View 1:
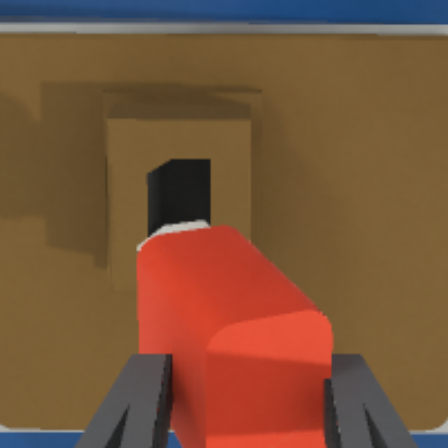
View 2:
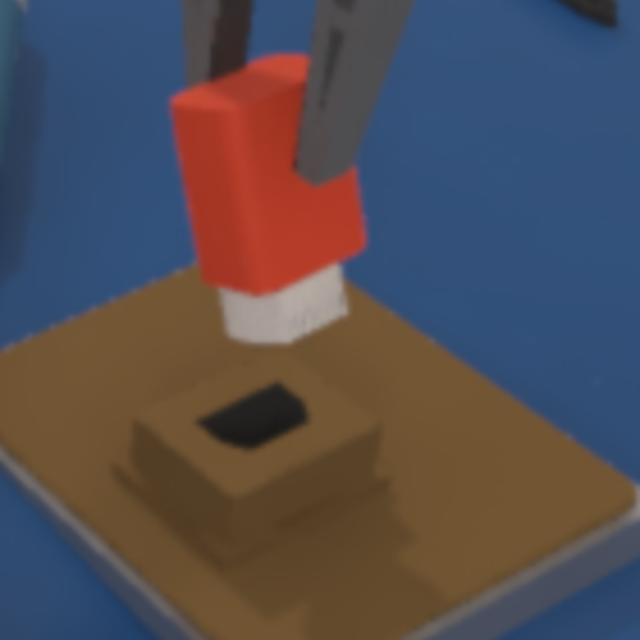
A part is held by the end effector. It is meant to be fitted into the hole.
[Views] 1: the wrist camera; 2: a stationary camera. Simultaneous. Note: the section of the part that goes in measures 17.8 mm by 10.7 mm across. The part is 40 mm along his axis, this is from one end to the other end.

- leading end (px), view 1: (171, 278)
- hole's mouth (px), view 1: (179, 208)
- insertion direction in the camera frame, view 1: [0.00, -0.22, 0.98]
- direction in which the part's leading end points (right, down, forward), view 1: [-0.36, -0.18, 0.91]
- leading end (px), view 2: (293, 322)
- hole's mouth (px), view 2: (258, 418)
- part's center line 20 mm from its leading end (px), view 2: (274, 204)
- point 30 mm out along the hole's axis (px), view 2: (279, 271)
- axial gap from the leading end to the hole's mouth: 18 mm
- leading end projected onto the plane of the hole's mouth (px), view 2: (280, 408)
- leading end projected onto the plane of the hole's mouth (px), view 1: (179, 233)

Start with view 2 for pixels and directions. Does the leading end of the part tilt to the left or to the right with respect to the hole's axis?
right

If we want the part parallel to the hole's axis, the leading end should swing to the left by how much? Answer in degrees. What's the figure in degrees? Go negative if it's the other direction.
16

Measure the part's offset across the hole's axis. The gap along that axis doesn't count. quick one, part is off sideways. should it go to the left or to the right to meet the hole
to the left

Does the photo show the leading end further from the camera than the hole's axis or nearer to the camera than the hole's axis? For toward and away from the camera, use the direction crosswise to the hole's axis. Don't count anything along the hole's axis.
further

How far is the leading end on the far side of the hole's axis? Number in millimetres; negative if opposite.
3

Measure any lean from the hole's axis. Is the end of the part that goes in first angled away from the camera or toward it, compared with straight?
toward

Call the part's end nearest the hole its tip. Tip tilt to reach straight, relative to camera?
14° away from the camera.
